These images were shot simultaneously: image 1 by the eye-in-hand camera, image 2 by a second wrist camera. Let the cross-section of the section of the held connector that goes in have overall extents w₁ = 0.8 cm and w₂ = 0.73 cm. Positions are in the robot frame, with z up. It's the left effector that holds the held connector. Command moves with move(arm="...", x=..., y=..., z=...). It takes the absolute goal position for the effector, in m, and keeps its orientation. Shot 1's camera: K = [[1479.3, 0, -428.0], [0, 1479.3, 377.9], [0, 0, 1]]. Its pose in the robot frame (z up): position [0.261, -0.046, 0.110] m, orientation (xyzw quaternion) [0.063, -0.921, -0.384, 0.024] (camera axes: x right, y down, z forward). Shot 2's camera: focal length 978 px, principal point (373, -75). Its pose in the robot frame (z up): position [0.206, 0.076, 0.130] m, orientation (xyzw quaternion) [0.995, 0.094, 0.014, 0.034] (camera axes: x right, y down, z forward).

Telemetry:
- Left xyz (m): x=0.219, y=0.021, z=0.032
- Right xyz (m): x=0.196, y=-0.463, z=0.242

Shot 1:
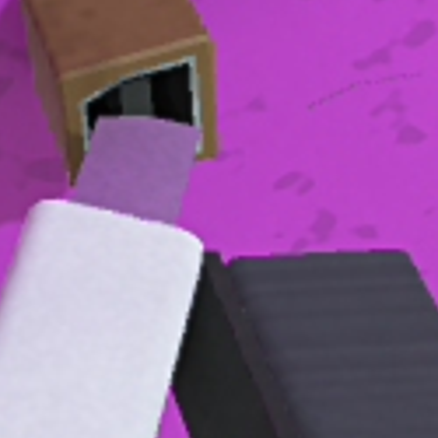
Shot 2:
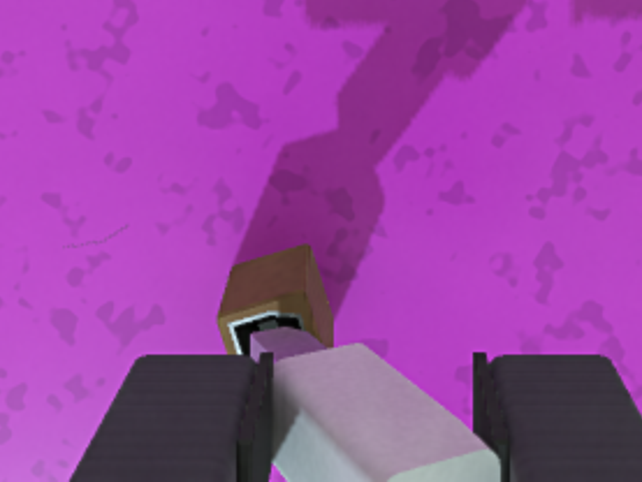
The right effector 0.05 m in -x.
move(arm="right", x=0.146, y=-0.463, z=0.242)
